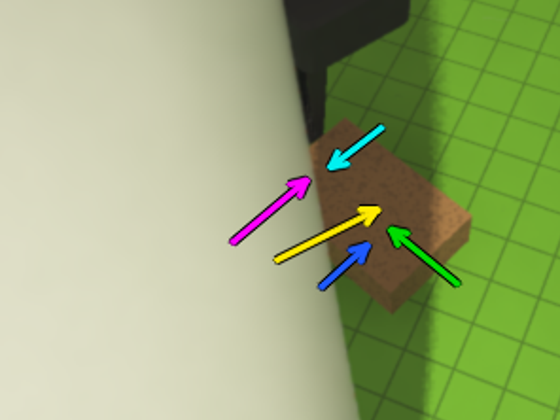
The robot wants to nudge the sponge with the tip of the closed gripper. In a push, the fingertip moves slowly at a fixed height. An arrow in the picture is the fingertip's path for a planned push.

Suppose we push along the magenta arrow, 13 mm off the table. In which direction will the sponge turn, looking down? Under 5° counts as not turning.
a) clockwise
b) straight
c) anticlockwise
a
